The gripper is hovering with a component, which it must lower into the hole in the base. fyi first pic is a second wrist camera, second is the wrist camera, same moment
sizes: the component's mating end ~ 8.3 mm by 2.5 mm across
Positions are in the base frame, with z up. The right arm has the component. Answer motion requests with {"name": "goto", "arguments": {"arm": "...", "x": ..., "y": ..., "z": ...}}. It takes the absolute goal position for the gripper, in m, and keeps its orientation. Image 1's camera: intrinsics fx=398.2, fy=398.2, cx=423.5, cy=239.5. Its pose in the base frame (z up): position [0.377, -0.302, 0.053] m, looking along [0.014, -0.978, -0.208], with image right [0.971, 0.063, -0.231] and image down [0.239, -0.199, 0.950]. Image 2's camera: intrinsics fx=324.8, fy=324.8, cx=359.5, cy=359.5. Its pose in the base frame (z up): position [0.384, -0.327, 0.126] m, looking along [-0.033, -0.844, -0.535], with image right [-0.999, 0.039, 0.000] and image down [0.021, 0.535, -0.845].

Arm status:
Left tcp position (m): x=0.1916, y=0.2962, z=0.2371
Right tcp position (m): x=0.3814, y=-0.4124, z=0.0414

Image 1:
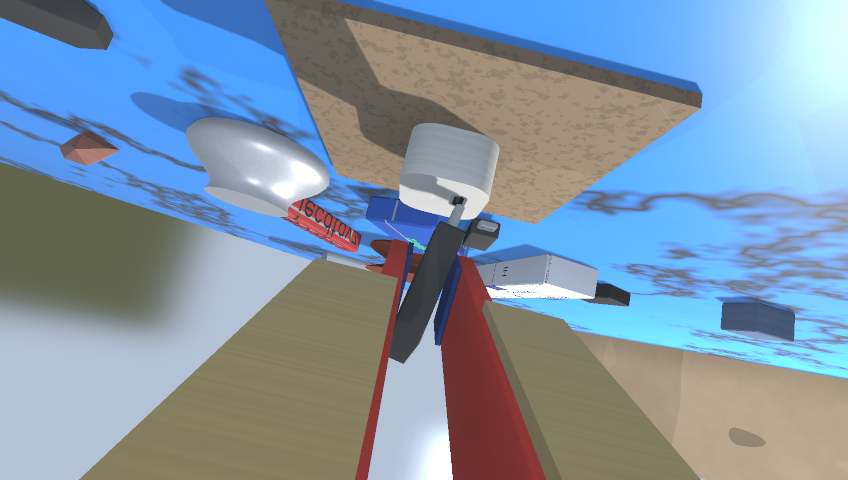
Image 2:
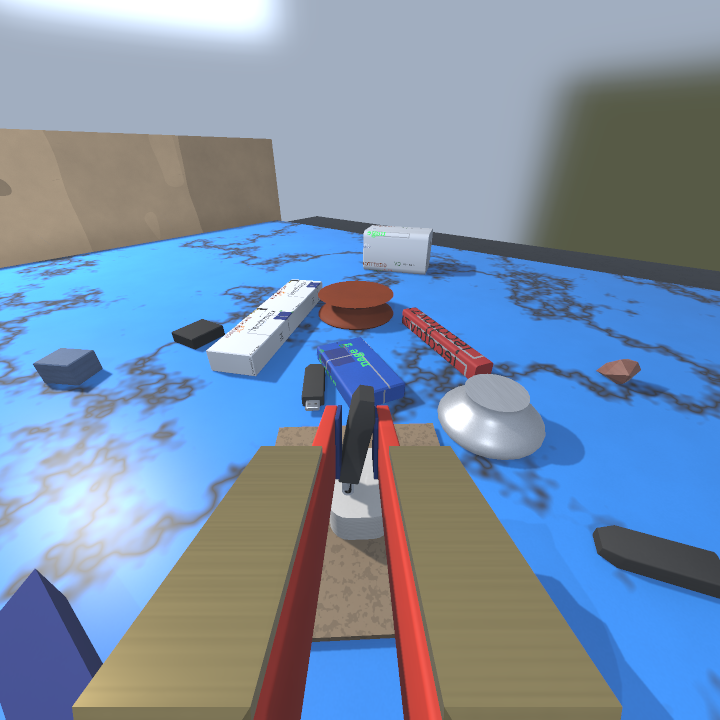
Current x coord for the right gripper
0.3814

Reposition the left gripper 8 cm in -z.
{"name": "goto", "arguments": {"arm": "left", "x": 0.1916, "y": 0.2962, "z": 0.1571}}
